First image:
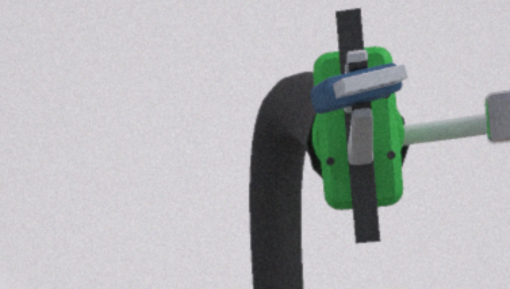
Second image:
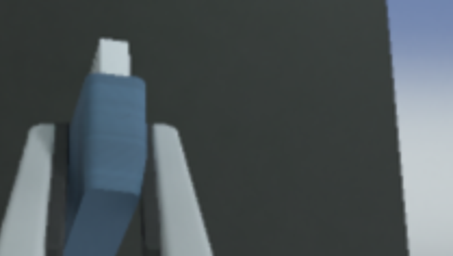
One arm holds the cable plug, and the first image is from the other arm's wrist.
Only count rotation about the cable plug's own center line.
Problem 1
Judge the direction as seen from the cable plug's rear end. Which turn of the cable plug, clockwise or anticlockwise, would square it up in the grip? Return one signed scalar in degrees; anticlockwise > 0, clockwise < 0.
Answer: 10.8

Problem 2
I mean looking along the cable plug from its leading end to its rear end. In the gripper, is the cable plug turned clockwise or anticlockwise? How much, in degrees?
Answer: 10.8 degrees anticlockwise
